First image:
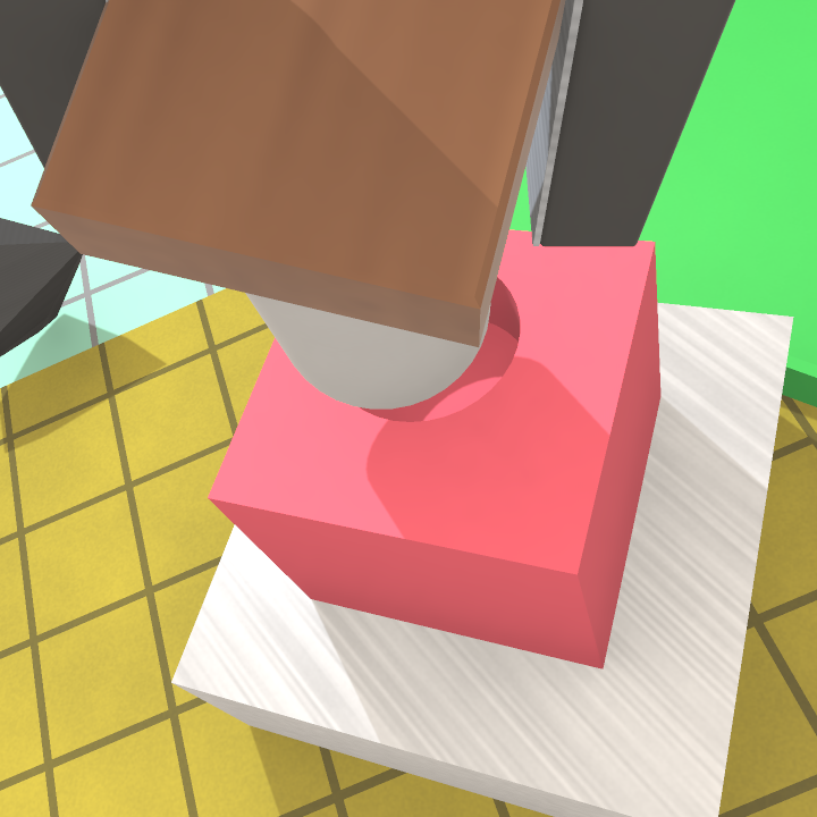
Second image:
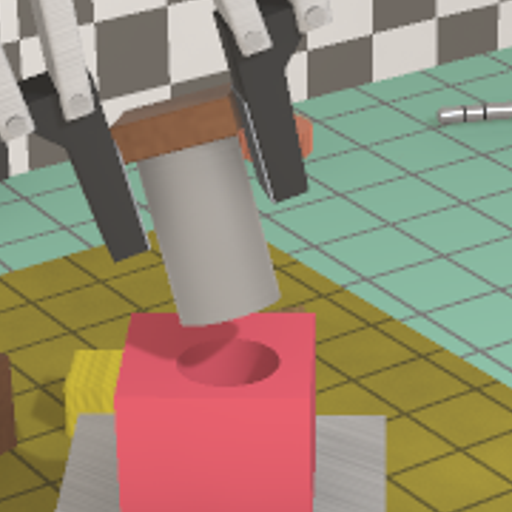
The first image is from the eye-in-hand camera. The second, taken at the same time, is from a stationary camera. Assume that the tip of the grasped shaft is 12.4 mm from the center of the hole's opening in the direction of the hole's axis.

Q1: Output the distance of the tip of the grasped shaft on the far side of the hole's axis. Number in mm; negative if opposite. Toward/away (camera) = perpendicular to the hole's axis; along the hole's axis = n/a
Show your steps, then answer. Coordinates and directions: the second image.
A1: The second image: lower end at (230, 309), hole at (228, 362)
The first image: lower end at (382, 304), hole at (422, 335)
Let g be the gap along the axis, d the offset away from the second image's camera, and s the offset to the right in the second image
s ≈ 1.0 mm
In the second image it looks 12.8 mm out along the axis: 0.89 g + 0.46 d = 12.8
In the first image it looks 5.1 mm out along the axis: 0.59 g - 0.69 d + 0.42 s = 5.1
Solving: g = 12.4 mm, d = 3.8 mm
Answer: 3.8

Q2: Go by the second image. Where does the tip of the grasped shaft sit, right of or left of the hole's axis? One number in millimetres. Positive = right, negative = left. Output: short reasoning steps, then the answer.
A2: Lower end at (230, 309), hole at (228, 362)
Gap along the axis ≈ 12.4 mm
Pushed straight in, it lands at (232, 354)
Its miss has a component of 4.2 px right
Scale that way ≈ 4.11 px/mm
Offset = 4.2 / 4.11 = 1.0 mm
Answer: 1.0

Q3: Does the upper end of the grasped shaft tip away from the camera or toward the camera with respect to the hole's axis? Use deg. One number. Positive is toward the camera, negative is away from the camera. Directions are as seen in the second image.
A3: -15
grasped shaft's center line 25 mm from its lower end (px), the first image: (358, 214)
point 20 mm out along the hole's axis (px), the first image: (381, 236)
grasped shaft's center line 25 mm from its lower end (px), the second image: (203, 209)
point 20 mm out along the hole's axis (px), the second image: (225, 287)
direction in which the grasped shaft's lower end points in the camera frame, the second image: [0.27, 0.93, 0.27]
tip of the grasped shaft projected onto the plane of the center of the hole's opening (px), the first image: (408, 361)

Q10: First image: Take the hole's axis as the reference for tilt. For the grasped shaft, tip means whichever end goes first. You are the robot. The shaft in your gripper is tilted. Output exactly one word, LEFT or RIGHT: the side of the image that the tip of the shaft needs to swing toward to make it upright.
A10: RIGHT

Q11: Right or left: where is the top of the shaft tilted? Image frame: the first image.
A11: right
